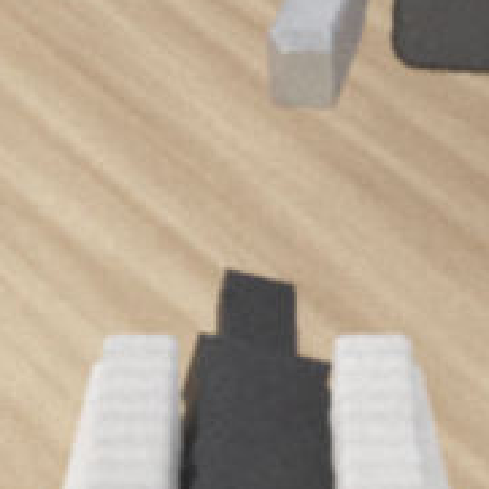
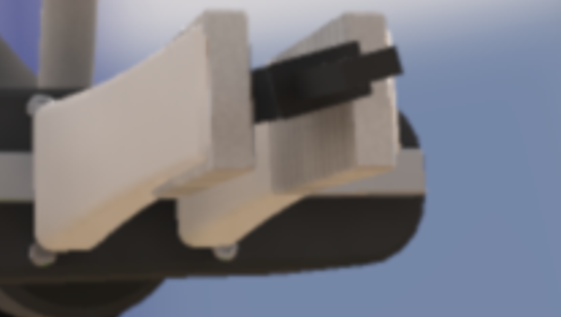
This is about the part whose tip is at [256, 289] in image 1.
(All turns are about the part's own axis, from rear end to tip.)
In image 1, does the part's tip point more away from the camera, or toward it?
Away
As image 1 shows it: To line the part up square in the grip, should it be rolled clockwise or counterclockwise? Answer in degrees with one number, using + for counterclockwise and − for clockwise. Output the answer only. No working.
+15
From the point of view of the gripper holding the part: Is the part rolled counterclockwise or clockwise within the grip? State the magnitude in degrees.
15° clockwise
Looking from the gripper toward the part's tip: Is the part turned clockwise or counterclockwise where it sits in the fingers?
Clockwise
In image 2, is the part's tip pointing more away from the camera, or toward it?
Toward
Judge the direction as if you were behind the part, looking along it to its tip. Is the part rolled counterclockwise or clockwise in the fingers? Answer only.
Clockwise
